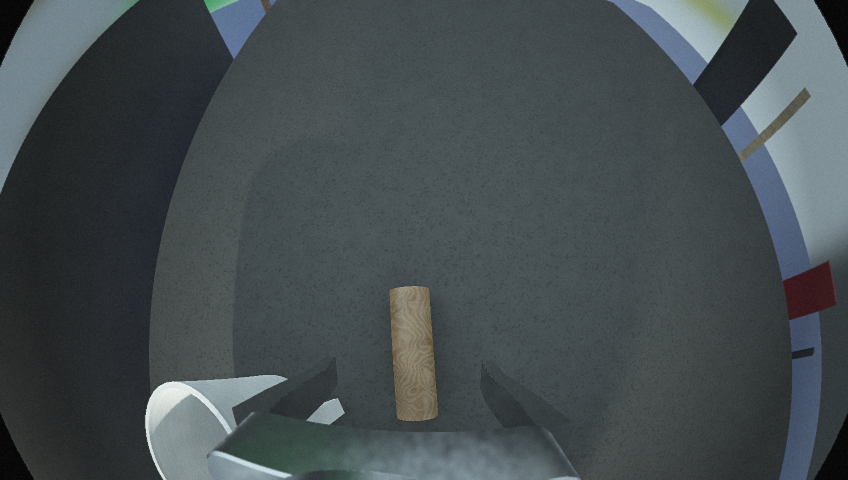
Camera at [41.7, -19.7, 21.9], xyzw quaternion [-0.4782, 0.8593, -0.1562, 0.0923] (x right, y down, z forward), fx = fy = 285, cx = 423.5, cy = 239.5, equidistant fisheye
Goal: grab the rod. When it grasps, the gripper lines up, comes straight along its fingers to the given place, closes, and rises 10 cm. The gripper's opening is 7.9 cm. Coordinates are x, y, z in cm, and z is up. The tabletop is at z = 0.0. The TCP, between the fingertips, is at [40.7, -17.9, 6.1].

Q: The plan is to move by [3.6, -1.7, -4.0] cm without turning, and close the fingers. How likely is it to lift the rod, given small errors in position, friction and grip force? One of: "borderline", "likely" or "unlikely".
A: borderline
